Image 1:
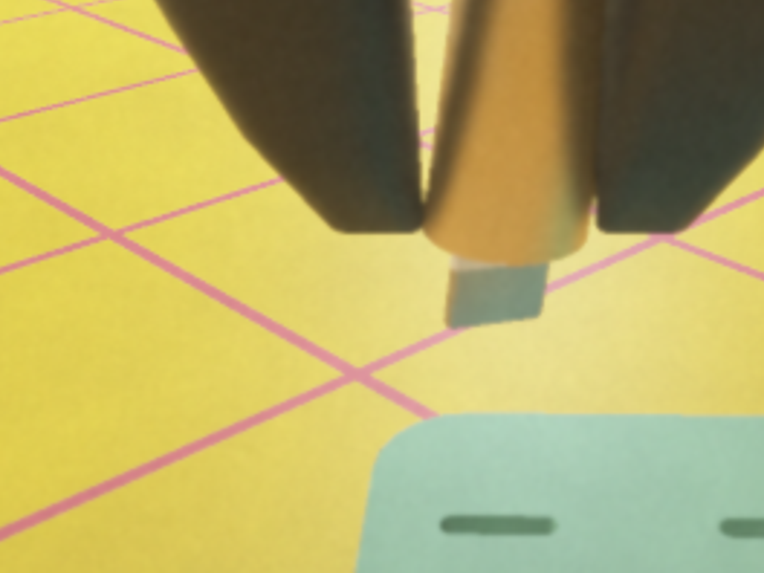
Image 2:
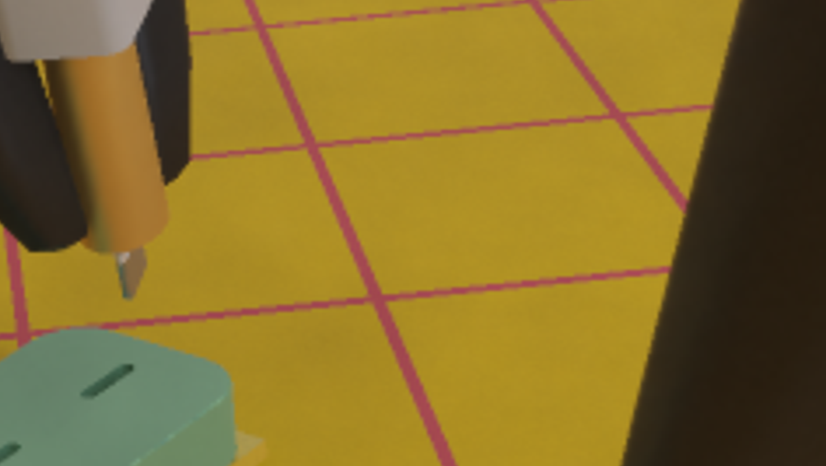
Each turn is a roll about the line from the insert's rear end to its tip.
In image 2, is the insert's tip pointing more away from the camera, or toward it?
Away
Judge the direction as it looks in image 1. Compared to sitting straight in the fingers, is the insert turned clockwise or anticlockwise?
Anticlockwise
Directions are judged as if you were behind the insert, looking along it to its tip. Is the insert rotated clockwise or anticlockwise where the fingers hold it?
Anticlockwise
